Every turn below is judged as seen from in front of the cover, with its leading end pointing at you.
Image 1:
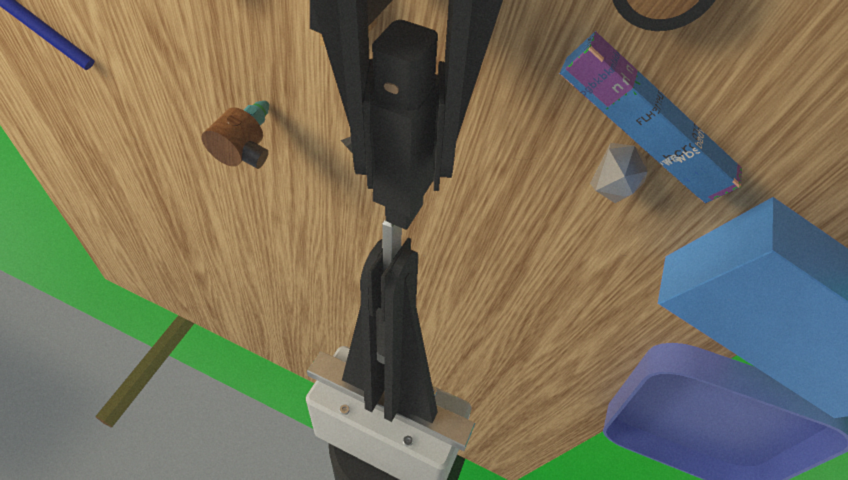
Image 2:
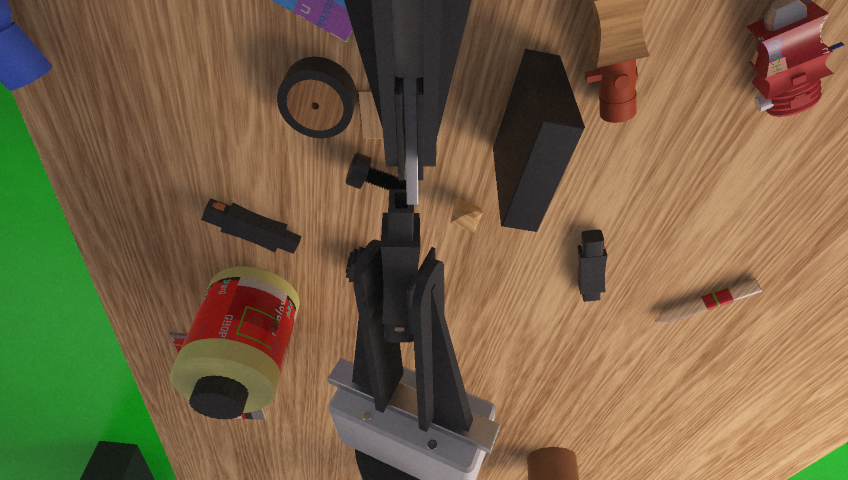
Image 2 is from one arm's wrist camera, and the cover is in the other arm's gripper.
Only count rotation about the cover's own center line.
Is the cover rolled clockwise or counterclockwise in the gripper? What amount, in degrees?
26° counterclockwise
